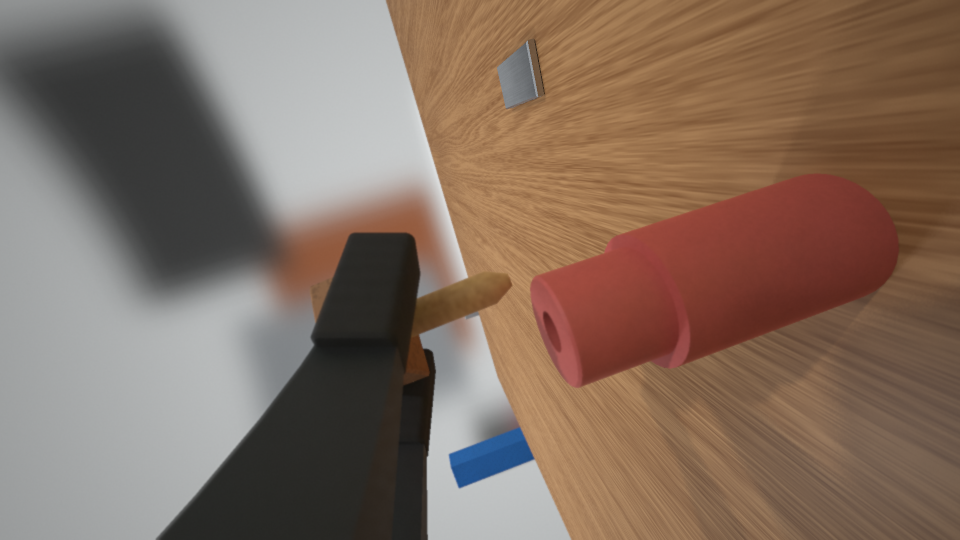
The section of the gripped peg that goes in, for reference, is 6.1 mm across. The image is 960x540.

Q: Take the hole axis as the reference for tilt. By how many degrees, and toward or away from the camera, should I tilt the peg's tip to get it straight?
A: 12 degrees, away from the camera.

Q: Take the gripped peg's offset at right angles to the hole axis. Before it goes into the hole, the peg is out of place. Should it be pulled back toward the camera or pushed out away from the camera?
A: Pulled back

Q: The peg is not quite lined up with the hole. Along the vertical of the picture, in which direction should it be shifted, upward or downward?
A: Downward

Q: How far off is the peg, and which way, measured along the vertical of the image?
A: 10 mm toward the top

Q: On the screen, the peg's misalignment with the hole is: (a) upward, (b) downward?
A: (a) upward

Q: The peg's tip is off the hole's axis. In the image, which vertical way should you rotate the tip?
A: Down

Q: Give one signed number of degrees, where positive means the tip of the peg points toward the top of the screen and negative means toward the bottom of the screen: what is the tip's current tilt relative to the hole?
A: 3

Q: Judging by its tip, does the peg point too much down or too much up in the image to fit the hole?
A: up
